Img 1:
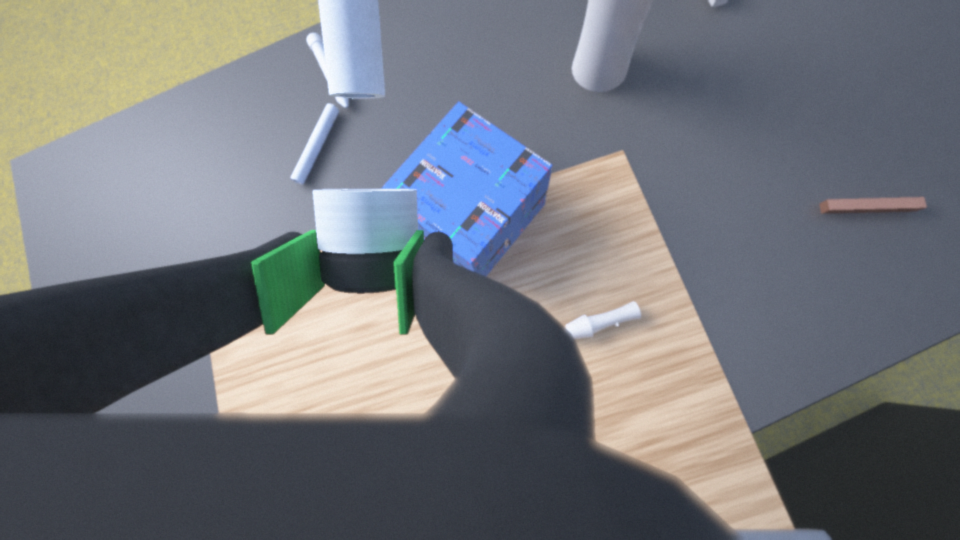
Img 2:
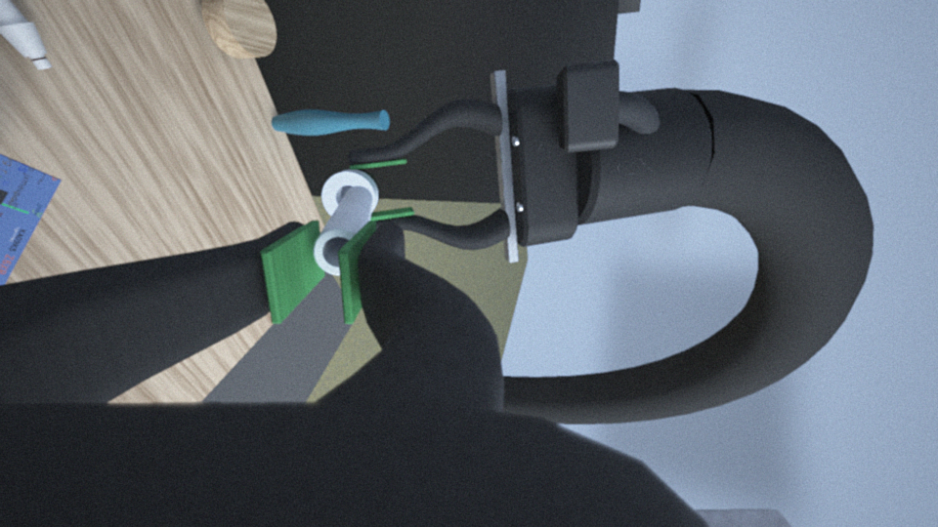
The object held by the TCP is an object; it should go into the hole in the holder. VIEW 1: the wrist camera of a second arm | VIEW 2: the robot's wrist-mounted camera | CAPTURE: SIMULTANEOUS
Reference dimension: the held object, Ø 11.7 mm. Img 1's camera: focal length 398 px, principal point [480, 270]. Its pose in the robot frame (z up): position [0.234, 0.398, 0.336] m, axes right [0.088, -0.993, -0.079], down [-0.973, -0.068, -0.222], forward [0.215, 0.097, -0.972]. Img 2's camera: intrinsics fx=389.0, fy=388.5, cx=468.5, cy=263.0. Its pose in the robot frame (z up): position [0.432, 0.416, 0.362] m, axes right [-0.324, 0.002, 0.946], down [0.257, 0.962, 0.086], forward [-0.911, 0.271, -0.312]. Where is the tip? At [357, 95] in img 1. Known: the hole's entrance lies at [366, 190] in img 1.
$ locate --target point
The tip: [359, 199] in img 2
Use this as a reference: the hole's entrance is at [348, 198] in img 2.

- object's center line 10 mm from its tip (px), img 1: [353, 44]
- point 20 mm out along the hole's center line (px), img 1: [361, 104]
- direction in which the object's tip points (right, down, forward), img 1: [0.01, 0.95, 0.31]
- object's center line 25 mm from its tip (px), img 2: [355, 209]
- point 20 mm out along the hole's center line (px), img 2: [340, 205]
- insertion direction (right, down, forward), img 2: [-0.12, -0.31, 0.94]
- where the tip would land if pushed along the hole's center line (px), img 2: [365, 192]
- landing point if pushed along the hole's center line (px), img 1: [363, 190]
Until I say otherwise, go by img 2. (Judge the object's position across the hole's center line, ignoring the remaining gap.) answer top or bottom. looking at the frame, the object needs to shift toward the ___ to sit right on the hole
bottom
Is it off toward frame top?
Yes
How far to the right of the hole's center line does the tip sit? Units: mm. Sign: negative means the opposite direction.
8.0
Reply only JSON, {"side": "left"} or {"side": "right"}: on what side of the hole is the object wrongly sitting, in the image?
{"side": "right"}
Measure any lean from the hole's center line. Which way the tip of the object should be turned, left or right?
It should be turned to the right.
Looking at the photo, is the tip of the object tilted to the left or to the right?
To the left.
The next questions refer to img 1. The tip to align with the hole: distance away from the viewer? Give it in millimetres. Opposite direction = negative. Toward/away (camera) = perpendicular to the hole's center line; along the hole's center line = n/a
8.4
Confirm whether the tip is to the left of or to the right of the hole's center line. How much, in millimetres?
0.6 mm left
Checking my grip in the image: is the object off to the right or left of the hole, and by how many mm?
Left, 0.6 mm
